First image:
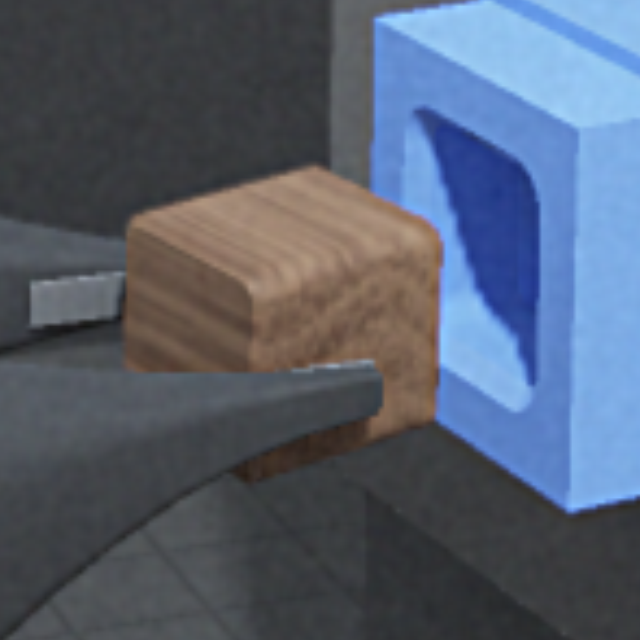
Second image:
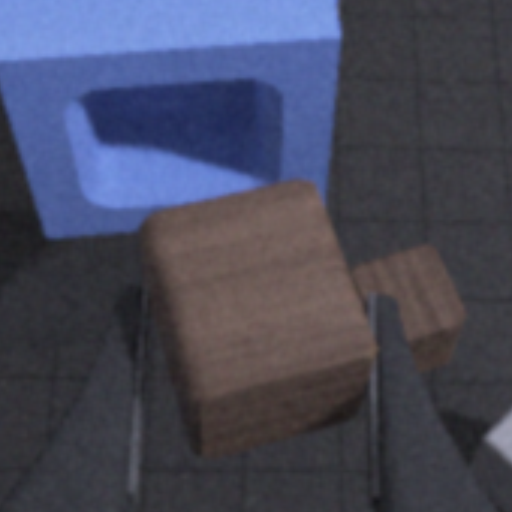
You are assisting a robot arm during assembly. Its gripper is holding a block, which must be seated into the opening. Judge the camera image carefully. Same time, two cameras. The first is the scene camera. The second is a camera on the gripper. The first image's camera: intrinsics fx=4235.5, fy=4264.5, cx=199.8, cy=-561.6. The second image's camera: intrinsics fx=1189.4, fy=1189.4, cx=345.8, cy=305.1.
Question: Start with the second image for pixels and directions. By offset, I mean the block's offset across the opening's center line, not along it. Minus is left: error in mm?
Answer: 4 mm

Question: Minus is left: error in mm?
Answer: 4 mm

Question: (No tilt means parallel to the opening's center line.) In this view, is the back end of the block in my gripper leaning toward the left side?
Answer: No

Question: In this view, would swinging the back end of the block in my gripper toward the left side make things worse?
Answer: No
